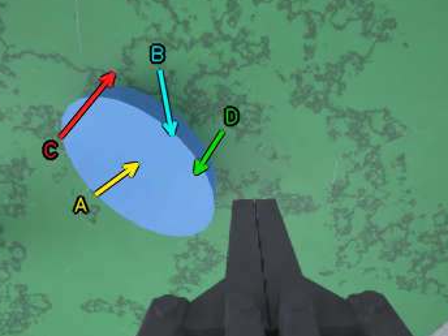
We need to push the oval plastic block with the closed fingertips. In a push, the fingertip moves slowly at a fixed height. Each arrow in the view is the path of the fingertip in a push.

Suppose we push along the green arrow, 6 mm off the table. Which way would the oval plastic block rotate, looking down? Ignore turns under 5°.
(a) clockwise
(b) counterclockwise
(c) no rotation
a
